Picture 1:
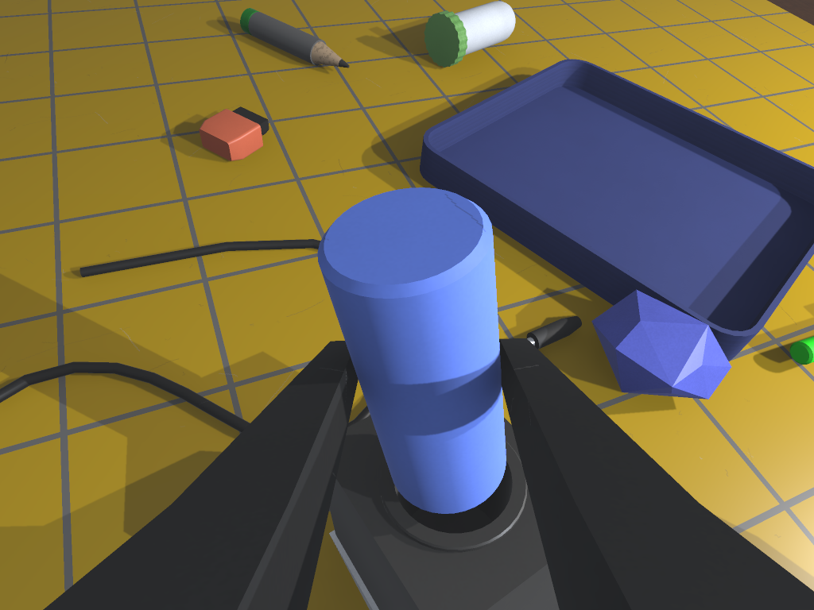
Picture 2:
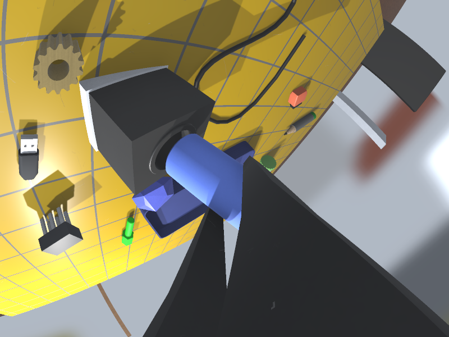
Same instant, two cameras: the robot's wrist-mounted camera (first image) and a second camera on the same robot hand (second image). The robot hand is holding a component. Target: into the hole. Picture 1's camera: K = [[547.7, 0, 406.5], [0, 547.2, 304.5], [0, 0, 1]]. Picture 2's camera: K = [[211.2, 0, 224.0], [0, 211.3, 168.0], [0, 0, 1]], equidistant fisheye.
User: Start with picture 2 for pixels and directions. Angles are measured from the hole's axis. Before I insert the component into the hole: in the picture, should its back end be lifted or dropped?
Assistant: Dropped

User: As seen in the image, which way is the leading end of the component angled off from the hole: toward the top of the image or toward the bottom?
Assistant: bottom

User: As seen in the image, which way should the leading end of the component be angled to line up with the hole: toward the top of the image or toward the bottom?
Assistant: top

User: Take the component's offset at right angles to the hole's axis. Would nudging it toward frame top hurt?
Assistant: Yes

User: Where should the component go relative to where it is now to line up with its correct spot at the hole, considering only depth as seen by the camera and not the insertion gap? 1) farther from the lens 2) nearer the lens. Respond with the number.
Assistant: 2

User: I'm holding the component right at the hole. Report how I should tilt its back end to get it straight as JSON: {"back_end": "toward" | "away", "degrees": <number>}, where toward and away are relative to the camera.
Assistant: {"back_end": "away", "degrees": 6}
